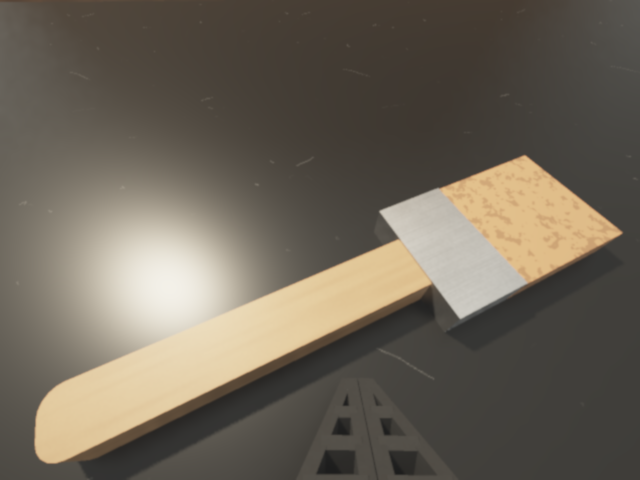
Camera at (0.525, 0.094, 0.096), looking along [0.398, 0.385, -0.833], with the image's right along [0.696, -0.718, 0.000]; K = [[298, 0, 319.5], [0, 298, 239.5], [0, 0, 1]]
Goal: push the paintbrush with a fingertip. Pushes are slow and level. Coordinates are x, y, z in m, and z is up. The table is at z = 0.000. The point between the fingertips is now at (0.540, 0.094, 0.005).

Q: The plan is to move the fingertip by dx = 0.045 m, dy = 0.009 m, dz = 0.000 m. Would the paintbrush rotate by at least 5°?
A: No.

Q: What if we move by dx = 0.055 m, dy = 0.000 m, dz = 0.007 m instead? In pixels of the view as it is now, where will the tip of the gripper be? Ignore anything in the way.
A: (466, 253)

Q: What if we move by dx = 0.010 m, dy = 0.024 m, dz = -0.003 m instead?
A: (319, 310)

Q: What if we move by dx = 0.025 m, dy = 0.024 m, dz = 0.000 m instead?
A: (349, 274)
